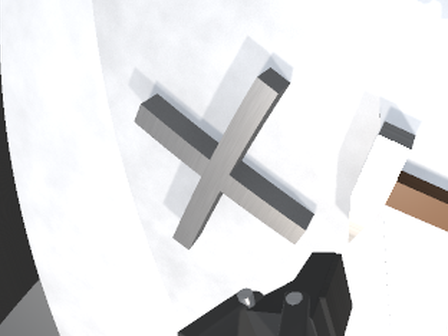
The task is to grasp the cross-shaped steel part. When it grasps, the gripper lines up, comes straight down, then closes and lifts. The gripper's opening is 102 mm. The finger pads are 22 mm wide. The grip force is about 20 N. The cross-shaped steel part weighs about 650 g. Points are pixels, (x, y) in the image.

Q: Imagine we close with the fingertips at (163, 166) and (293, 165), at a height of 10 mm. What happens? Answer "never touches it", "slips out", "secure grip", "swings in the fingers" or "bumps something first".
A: secure grip
